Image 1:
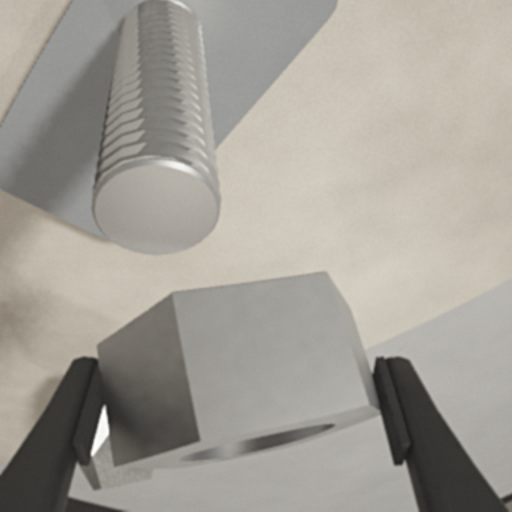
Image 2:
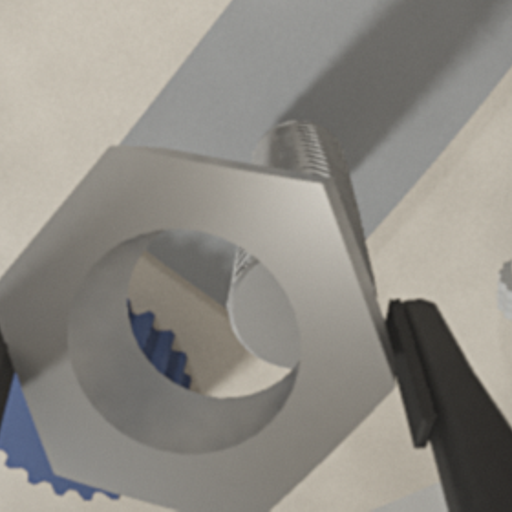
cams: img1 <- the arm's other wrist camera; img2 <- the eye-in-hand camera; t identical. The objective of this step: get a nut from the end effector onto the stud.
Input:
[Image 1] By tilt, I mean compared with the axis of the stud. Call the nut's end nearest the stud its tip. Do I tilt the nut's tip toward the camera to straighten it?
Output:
No.
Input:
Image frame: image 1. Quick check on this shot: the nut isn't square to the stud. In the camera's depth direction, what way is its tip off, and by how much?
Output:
Toward the camera, 17°
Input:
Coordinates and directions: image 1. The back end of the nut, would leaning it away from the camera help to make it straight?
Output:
No
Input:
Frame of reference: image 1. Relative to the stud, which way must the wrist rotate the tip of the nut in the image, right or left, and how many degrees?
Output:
Right, 7 degrees
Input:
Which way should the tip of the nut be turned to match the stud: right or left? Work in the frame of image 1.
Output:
Right
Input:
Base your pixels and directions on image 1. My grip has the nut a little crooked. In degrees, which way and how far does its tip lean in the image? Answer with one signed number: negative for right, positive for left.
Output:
7°
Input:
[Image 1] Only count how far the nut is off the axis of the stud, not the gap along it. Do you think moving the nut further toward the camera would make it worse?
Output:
No
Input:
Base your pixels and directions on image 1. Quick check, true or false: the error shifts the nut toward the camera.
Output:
False
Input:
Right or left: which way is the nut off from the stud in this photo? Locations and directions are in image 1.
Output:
It's off to the right.
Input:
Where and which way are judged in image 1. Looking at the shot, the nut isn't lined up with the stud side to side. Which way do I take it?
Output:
Left
